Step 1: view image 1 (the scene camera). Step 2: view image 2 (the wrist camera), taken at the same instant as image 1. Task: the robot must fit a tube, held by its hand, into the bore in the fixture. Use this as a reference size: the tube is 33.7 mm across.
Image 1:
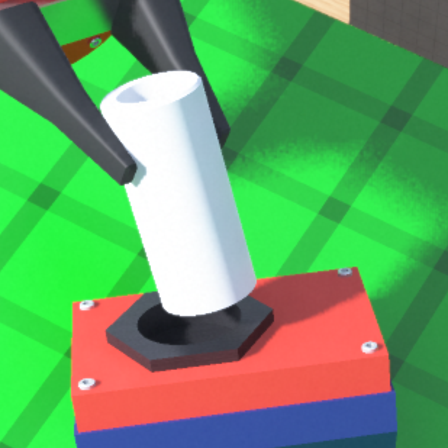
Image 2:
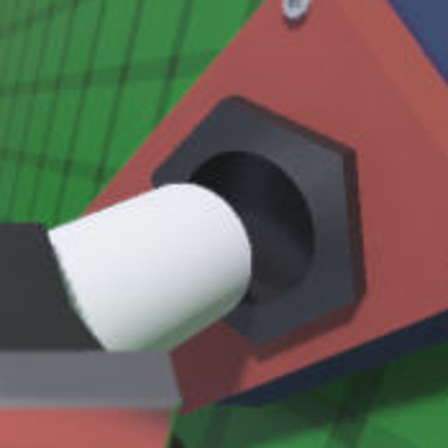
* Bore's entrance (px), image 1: [189, 319]
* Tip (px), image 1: [209, 291]
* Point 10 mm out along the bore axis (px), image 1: [185, 294]
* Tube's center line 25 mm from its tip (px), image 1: [190, 225]
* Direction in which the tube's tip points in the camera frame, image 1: [0.22, 0.80, 0.55]
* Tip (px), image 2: [185, 255]
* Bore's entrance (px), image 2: [241, 231]
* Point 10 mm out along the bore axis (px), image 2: [212, 244]
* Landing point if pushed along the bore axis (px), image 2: [214, 240]
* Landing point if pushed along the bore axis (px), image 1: [213, 319]
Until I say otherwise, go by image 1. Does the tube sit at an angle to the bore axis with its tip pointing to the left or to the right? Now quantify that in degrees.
Right, 8.3°
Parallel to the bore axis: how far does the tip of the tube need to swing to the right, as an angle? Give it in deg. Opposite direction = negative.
-8.3
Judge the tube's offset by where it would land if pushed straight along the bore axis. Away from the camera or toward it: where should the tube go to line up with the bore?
Away from it
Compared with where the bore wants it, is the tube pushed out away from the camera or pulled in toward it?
Pulled in
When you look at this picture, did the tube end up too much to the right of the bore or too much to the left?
right
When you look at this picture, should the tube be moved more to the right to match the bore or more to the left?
left
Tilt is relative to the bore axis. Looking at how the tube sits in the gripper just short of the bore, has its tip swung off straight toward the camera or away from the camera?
Its tip has swung 2.3° toward the camera.
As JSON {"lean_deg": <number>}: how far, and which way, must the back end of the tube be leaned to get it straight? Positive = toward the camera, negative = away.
{"lean_deg": 2.3}
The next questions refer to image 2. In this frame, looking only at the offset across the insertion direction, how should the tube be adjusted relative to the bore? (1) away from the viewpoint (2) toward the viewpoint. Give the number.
2
